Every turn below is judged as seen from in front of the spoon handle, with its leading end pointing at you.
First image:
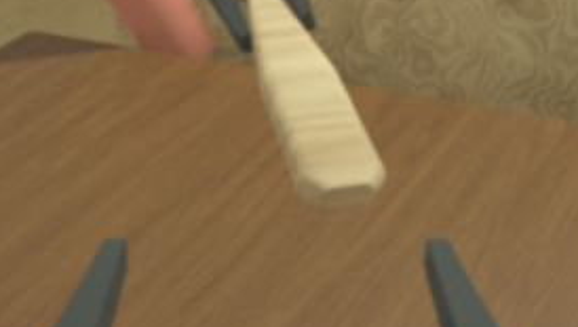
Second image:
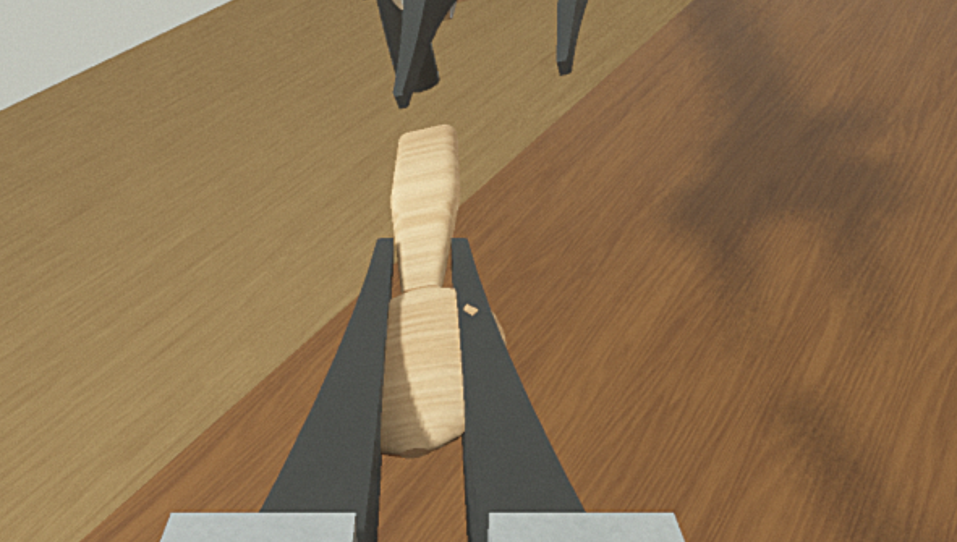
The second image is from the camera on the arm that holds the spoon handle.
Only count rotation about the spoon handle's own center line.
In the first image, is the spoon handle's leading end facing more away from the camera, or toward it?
Toward
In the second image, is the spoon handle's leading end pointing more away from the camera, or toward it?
Away
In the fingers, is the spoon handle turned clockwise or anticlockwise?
Clockwise
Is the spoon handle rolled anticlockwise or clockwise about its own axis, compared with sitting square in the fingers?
Clockwise
